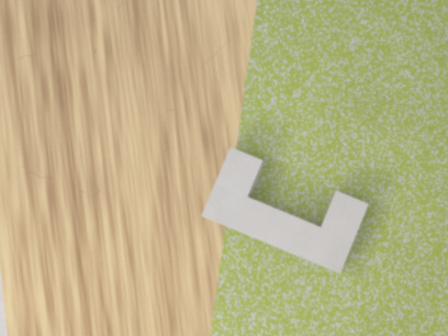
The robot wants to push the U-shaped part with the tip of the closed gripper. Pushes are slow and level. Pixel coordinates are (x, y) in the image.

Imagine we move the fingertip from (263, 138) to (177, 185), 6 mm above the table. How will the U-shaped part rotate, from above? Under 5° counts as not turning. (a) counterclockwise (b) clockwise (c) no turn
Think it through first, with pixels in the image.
In the image, it goes mostly left.
The center of mass is at (283, 216).
The push's line passes above the center of mass.
Pushing left, above the center of mass, turns it counterclockwise.
Answer: a
